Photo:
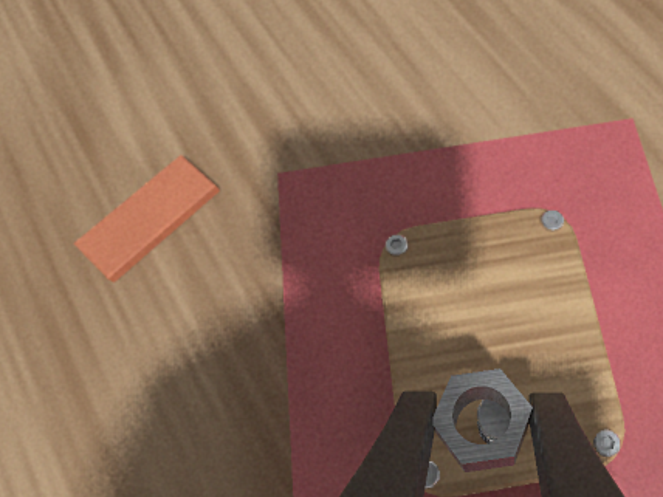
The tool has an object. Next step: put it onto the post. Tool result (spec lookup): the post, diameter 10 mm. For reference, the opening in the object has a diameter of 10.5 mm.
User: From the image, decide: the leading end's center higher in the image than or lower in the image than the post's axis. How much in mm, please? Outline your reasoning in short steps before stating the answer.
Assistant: Leading end at [483, 426], post at [500, 414]
Gap along the axis ≈ 7.5 mm
Pushed straight on, it lands at [483, 431]
Its miss has a component of 16.4 px down in the image
Scale that way ≈ 5.01 px/mm
Offset = 16.4 / 5.01 = 3.3 mm
Answer: lower, 3.3 mm

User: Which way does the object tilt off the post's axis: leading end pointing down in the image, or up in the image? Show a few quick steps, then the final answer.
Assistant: Leading end at [483, 426]
10 mm back along its center line: [481, 412]
If it were straight, that would be at [483, 418]
The difference has a component of 6.4 px up in the image
At about 5.75 px/mm, that's 6.4 / 5.75 = 1.1 mm
Its back end leans asin(1.1 / 10) = 6° that way, so its leading end points down in the image
Answer: down

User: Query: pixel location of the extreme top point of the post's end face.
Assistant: [500, 391]

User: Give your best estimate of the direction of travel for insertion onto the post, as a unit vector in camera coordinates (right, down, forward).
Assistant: [0.03, 0.38, 0.92]

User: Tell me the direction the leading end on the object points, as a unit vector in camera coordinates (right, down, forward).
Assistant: [0.07, 0.48, 0.87]

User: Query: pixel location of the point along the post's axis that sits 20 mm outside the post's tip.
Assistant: [503, 397]

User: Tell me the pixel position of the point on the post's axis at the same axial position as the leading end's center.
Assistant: [501, 408]
